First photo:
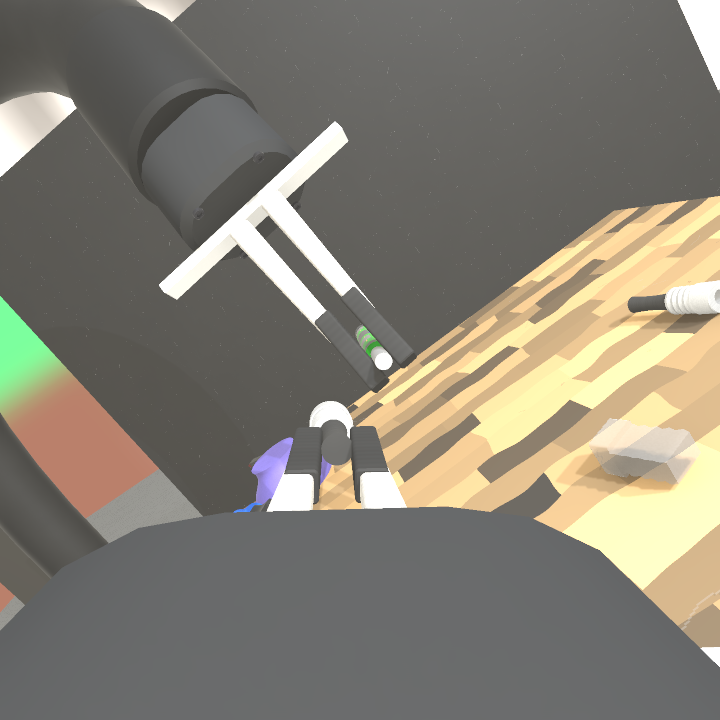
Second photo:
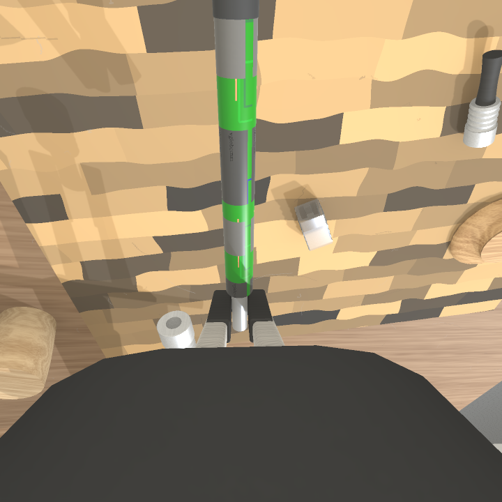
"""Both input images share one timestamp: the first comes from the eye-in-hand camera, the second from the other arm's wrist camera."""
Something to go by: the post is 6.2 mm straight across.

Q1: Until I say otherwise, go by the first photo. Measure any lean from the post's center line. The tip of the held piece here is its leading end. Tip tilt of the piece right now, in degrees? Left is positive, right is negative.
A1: +3°

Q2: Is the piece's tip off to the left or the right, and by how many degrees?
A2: The left, 3°

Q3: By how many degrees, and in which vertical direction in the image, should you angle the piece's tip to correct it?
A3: 5° up

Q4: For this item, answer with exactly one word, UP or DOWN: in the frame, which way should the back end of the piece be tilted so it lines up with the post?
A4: DOWN

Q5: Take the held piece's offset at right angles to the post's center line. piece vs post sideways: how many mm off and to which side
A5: 19.0 mm, left

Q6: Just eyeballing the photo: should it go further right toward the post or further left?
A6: It should go further right.

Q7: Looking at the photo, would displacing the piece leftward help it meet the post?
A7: No

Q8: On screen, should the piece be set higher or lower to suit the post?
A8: higher
